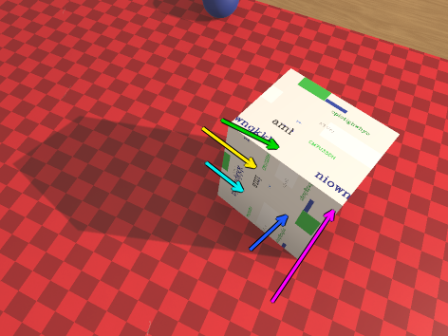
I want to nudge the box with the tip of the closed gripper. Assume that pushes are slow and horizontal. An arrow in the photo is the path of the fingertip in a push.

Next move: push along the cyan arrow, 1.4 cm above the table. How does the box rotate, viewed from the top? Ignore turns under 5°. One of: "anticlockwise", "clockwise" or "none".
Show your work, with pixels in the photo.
The push goes from (206, 163) to (241, 190).
In the photo, it goes mostly right.
The center of mass is at (295, 168). Projected to the push's height, it's at (285, 188).
The push's line passes below the center of mass.
Pushing right, below the center of mass, turns it counterclockwise.
Answer: anticlockwise
